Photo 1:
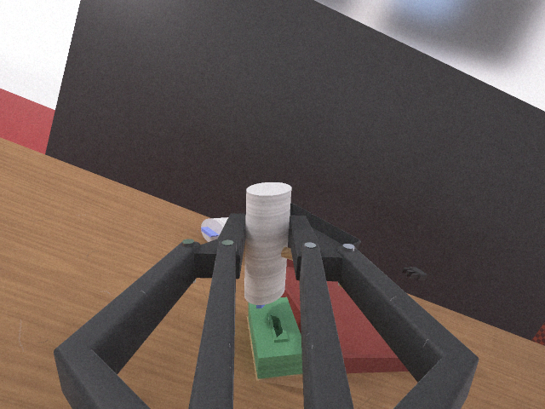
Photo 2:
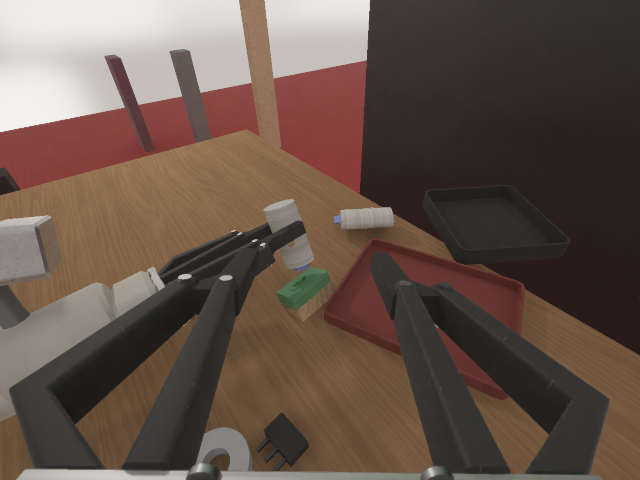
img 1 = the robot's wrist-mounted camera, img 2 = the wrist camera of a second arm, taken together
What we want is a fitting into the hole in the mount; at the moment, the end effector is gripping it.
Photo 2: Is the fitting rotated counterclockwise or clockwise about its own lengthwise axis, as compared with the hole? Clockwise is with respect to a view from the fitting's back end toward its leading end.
clockwise
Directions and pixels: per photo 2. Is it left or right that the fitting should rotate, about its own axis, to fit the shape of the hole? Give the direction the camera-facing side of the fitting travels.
right
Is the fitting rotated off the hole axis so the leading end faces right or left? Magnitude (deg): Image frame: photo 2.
0 degrees
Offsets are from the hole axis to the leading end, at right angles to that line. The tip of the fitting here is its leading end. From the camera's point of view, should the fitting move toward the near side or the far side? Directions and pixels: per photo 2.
Toward the near side.
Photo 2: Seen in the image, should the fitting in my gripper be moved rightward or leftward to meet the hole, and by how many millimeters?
Leftward, 7.0 mm
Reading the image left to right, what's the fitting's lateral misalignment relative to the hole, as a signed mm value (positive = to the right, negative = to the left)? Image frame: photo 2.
+7.0 mm
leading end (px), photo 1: [264, 302]
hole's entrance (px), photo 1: [277, 325]
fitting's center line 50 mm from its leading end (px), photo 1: [268, 217]
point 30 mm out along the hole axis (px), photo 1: [280, 274]
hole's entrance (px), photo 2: [299, 282]
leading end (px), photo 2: [302, 269]
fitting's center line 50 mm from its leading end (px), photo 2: [284, 221]
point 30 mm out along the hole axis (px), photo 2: [288, 254]
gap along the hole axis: 5.9 mm
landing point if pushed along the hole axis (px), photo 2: [304, 274]
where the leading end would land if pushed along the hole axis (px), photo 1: [264, 311]
